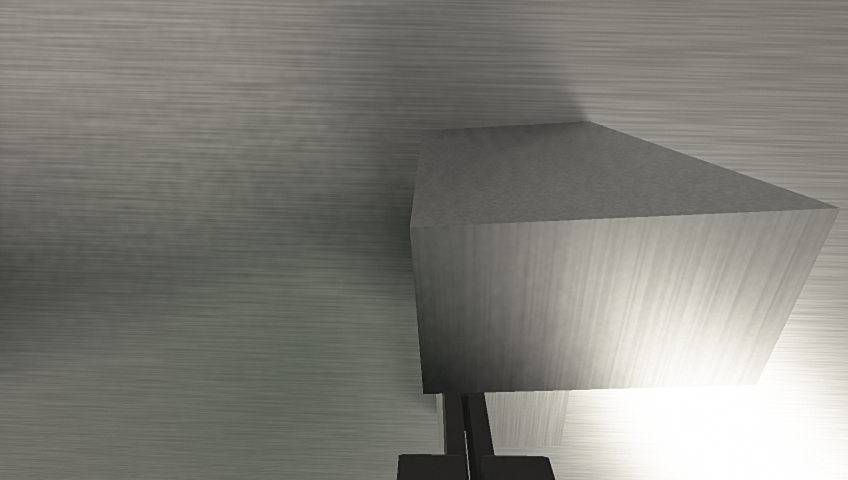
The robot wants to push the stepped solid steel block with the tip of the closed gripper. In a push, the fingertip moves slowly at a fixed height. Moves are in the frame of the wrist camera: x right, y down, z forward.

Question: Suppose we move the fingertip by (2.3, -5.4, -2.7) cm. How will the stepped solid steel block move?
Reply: It slides along with almost no turn.

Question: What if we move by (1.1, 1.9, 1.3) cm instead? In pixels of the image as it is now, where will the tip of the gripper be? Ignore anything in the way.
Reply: (486, 415)

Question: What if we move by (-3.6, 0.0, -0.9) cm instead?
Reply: (341, 386)

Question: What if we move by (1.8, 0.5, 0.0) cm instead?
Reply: (517, 392)
